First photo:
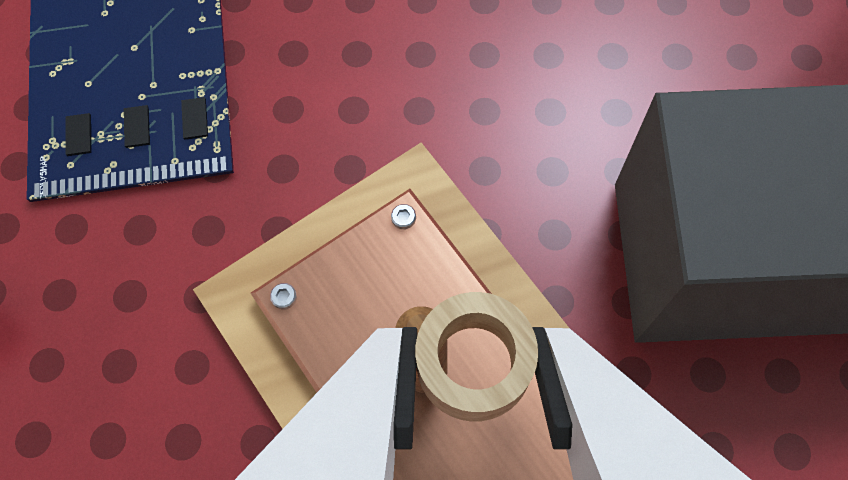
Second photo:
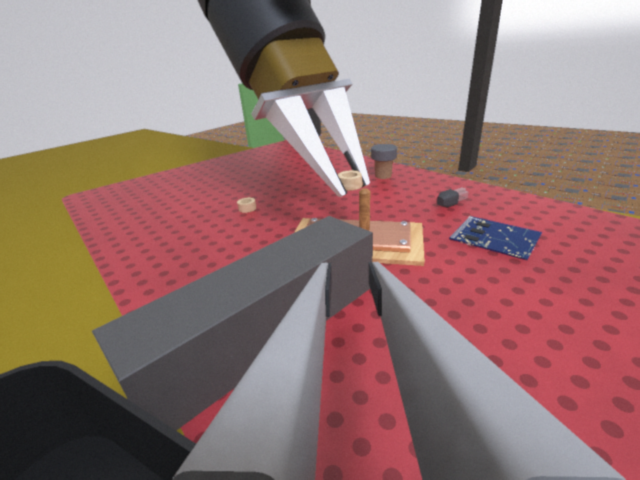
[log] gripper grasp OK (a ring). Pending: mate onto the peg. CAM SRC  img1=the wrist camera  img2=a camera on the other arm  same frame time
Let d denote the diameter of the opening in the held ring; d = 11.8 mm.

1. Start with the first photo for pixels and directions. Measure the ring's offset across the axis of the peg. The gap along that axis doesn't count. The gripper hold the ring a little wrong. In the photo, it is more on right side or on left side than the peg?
Right side

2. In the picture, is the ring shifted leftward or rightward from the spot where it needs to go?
It's shifted rightward.

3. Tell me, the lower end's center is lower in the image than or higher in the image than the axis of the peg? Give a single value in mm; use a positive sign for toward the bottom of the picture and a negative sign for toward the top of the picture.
6.9

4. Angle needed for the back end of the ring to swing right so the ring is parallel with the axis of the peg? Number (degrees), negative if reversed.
-1
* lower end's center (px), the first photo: (474, 363)
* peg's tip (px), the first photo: (420, 328)
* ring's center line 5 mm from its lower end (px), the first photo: (475, 356)
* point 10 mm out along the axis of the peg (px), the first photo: (418, 312)
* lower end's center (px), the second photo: (350, 186)
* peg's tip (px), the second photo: (364, 189)
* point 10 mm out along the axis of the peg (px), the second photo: (364, 177)
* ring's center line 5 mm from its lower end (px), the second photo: (350, 179)
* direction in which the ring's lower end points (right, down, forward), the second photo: [0.07, 0.86, 0.50]
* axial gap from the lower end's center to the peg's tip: 3.8 mm
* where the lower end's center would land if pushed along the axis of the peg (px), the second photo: (350, 190)
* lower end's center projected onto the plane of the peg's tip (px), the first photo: (473, 368)
